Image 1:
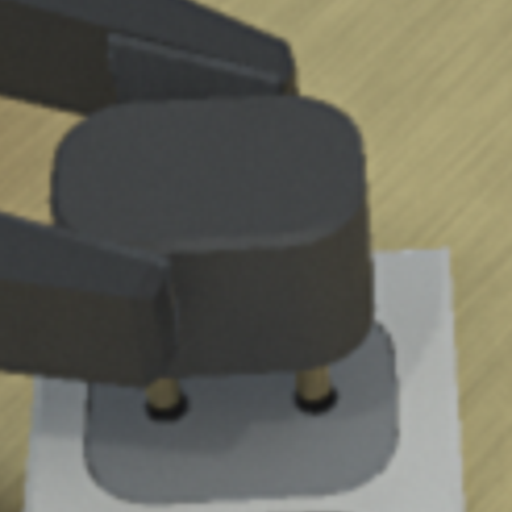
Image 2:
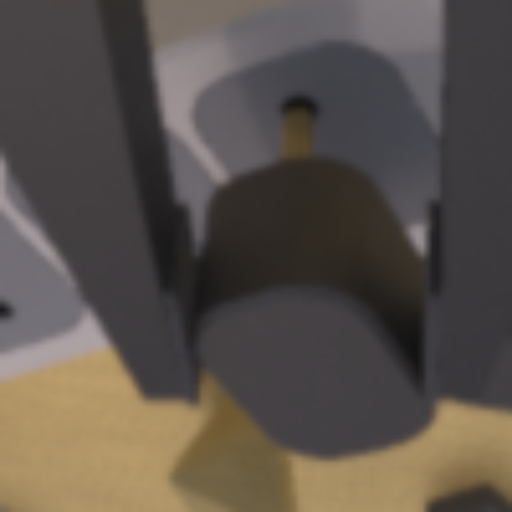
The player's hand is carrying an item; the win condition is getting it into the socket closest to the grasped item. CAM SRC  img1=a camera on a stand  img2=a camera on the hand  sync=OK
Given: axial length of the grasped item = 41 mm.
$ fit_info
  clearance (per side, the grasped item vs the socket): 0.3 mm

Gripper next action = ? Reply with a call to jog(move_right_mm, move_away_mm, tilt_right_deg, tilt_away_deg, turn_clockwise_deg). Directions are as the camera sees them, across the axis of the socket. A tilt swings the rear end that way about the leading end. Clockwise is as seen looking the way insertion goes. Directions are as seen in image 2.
jog(0.1, 0.1, 0, 0, 0)
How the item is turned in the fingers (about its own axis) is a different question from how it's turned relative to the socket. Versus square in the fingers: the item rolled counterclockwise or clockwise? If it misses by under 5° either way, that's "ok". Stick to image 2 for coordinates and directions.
counterclockwise
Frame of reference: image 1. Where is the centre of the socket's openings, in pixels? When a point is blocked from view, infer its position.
(241, 401)
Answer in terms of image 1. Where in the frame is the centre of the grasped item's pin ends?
(239, 392)
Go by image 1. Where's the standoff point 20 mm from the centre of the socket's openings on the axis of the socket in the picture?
(226, 297)
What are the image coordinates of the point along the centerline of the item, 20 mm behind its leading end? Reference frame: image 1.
(224, 287)
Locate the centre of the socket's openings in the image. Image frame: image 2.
(329, 152)
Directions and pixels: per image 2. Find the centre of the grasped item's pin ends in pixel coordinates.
(328, 160)
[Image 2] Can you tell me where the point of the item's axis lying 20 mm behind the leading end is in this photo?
(322, 262)
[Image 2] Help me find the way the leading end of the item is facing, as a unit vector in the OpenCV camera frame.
[0.00, -0.82, 0.57]
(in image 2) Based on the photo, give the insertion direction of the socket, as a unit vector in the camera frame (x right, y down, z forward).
[0.00, -0.82, 0.57]
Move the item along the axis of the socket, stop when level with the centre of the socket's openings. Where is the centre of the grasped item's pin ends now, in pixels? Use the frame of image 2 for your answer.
(328, 152)
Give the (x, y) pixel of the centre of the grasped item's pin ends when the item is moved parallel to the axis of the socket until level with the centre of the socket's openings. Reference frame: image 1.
(240, 401)
